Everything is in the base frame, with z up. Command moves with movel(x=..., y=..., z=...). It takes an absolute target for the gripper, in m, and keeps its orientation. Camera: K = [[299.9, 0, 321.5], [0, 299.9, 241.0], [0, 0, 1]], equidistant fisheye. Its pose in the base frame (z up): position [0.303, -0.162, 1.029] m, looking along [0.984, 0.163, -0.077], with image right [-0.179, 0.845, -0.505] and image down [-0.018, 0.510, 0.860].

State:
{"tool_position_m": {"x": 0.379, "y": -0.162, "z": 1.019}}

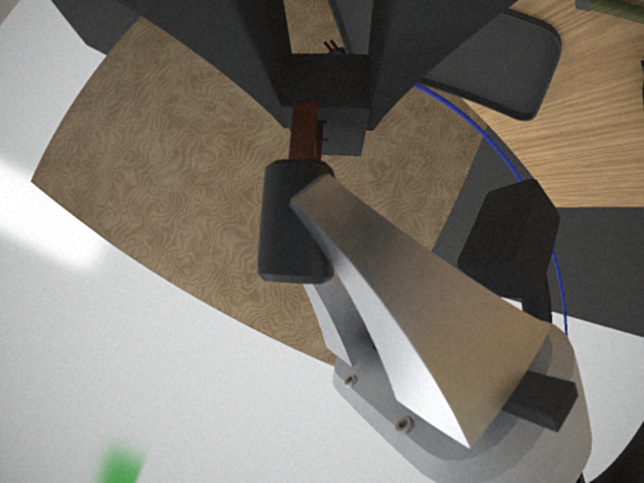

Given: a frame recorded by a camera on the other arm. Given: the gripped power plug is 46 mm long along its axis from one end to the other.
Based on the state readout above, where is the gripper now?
{"x": 0.379, "y": -0.162, "z": 1.019}
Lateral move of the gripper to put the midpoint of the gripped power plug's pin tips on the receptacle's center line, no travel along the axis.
movel(x=0.390, y=-0.158, z=1.018)
